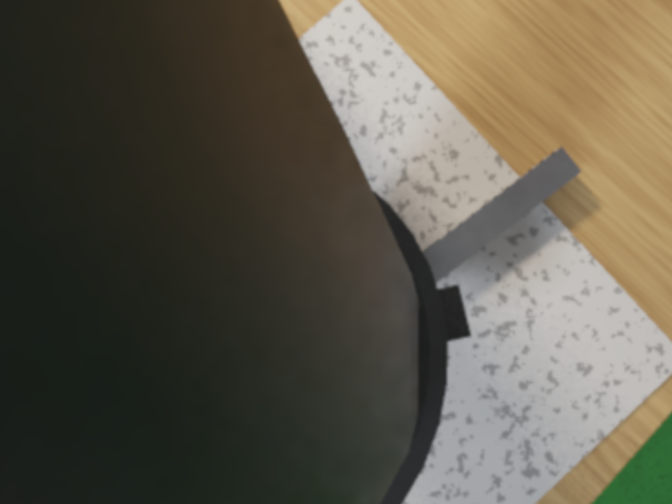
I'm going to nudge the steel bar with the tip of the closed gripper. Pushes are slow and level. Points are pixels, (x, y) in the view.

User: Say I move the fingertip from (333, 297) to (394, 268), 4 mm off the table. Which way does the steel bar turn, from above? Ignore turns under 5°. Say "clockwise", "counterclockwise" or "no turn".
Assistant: no turn
